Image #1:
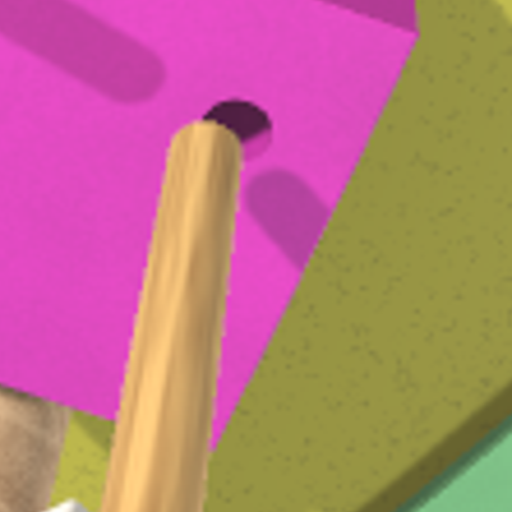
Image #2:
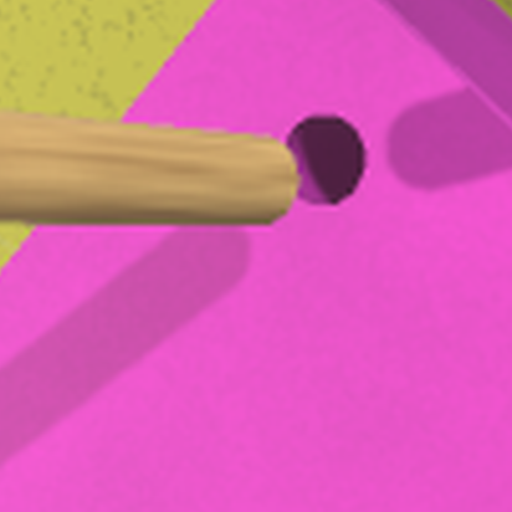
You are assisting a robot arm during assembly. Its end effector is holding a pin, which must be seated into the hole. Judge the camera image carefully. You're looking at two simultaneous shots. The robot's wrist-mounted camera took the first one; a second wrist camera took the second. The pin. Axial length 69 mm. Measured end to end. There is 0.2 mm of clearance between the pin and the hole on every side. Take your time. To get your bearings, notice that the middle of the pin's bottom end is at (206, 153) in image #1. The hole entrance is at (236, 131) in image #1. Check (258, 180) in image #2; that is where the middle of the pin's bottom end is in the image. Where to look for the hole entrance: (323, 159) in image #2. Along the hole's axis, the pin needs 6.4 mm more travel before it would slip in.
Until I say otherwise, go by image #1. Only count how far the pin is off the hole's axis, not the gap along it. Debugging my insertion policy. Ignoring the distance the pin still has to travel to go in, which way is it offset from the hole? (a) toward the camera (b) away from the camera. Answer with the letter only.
a

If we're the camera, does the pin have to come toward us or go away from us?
away from us

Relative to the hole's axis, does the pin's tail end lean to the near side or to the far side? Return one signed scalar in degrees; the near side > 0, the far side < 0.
2

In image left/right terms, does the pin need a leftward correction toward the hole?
No

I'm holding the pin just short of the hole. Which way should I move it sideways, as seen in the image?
Right.

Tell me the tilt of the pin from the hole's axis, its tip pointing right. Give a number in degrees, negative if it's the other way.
1

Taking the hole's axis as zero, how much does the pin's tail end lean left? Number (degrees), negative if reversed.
1

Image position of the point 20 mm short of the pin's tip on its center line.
(187, 275)

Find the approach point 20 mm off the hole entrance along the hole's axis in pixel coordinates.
(227, 253)

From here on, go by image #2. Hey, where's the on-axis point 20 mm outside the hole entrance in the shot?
(196, 146)

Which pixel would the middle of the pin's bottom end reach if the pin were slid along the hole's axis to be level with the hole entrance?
(296, 183)

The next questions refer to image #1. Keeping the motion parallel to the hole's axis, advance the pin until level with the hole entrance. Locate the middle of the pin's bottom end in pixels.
(209, 117)
